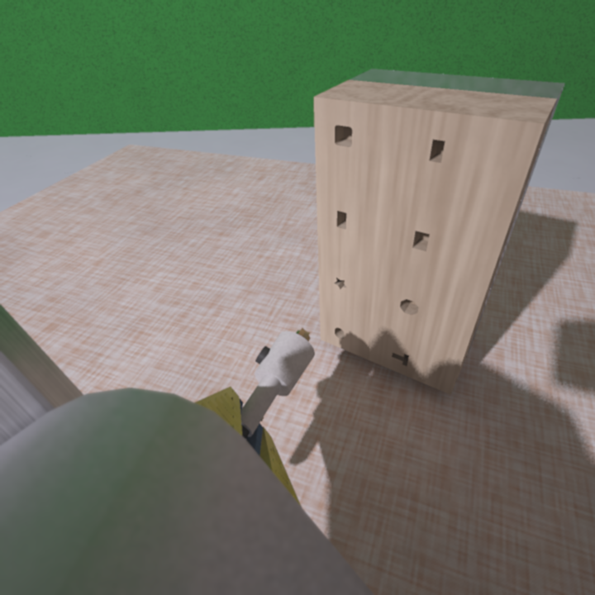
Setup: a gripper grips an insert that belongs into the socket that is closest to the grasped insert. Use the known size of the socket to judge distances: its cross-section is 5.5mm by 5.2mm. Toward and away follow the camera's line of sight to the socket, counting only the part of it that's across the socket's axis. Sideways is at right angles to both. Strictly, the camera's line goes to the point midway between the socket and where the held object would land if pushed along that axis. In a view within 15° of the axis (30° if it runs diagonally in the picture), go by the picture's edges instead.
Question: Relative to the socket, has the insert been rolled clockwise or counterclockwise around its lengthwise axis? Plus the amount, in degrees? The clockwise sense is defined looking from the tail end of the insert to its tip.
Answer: 22° clockwise
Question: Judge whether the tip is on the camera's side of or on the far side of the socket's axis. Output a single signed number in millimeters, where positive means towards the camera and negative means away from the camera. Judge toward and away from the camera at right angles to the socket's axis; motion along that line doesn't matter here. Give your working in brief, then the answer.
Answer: Tip at (304, 332), socket at (340, 283)
Gap along the axis ≈ 24.6 mm
Pushed straight in, it lands at (340, 290)
Its miss has a component of 4.8 px away from the camera
Scale that way ≈ 1.9 px/mm
Offset = 4.8 / 1.9 = 2.5 mm
So: -2.5
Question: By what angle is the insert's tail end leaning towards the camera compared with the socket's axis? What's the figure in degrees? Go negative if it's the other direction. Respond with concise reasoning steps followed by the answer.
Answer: If it were straight, the insert would be seen about 55° from end-on
It's seen about 59° from end-on
Its tail end leans 59 - 55 = 4° away from the camera, so its tip points towards the camera
So: -4
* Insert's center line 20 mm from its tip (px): (272, 381)
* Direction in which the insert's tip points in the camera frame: [0.47, -0.67, 0.57]
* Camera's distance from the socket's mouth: 13.9 cm
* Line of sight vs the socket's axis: 46°
